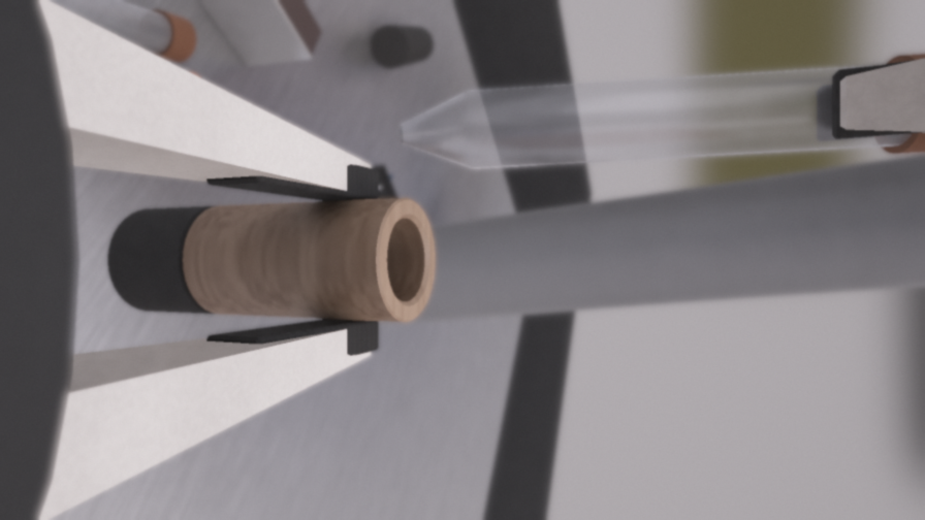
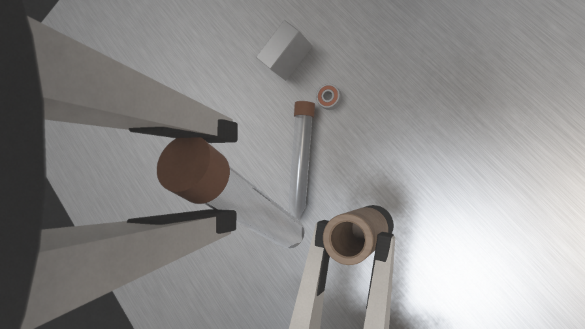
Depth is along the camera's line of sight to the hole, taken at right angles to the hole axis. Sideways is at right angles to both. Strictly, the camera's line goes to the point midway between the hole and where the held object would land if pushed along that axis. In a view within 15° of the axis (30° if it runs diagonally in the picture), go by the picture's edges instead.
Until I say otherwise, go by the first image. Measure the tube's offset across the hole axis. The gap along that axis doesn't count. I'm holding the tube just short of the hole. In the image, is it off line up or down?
up
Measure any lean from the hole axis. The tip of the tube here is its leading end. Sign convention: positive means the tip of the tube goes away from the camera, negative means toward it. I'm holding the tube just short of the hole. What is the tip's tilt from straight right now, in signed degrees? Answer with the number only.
-19.8
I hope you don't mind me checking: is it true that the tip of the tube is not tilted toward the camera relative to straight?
No
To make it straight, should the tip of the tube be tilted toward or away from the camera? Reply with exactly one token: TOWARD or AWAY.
AWAY
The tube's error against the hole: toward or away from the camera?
Toward
